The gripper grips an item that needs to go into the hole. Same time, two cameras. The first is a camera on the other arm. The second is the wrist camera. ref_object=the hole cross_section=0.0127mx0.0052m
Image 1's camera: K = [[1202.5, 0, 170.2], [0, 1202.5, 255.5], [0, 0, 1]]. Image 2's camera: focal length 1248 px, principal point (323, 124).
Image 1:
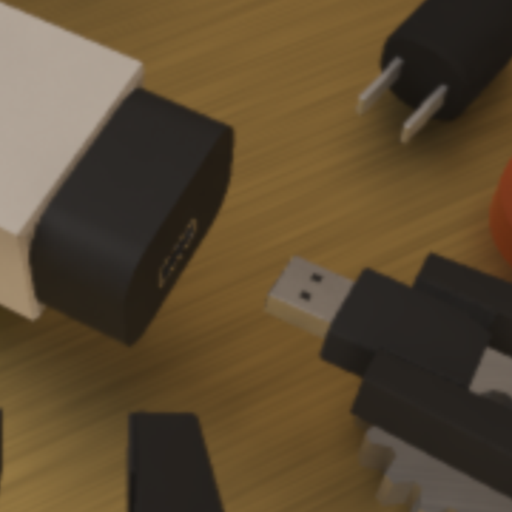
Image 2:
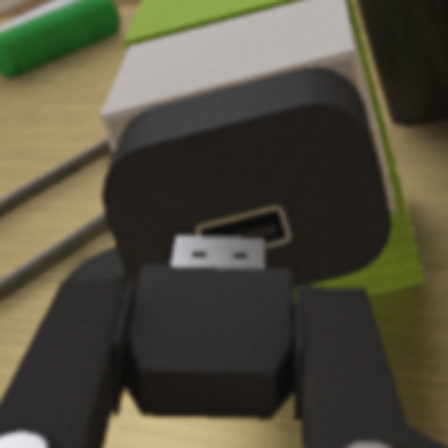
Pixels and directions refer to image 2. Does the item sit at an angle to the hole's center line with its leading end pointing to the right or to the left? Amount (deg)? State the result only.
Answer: 0.5° left
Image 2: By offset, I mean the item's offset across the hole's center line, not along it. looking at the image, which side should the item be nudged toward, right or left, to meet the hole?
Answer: right
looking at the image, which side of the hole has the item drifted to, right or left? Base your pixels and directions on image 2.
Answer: left
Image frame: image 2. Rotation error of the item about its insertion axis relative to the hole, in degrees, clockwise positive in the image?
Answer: +17.7
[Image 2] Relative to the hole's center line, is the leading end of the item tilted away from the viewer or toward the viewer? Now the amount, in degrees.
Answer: 0.2° away
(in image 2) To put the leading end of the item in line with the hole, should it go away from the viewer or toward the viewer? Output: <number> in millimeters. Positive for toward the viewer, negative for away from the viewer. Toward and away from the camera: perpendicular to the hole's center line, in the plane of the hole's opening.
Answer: -6.2
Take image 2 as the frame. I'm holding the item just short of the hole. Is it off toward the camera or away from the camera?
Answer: It's off toward the camera.
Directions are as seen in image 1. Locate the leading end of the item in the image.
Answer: (278, 282)
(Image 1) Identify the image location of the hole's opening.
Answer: (176, 253)
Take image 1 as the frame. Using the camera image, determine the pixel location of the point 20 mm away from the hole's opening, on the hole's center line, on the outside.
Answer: (274, 298)
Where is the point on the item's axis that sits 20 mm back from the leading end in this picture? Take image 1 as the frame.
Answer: (384, 330)
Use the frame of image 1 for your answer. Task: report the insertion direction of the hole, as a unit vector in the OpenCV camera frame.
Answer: [-0.88, -0.41, 0.24]
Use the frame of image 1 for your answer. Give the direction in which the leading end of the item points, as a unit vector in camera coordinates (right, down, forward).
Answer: [-0.88, -0.40, 0.24]
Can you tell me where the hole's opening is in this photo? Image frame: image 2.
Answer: (243, 233)
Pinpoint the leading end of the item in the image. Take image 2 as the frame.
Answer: (220, 252)
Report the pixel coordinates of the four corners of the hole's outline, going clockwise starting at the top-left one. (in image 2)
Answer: (198, 228), (278, 208), (288, 238), (207, 259)
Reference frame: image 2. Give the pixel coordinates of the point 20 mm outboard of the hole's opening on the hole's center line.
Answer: (238, 293)
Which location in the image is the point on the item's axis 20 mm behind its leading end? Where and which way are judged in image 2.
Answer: (214, 322)
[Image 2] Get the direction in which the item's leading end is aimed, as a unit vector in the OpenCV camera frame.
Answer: [-0.04, -0.33, 0.94]
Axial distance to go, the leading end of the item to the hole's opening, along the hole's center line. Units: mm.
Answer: 20.3 mm
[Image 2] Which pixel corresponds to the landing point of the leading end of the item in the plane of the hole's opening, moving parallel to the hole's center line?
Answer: (227, 194)
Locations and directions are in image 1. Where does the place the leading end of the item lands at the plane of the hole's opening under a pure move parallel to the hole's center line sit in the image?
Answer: (175, 235)
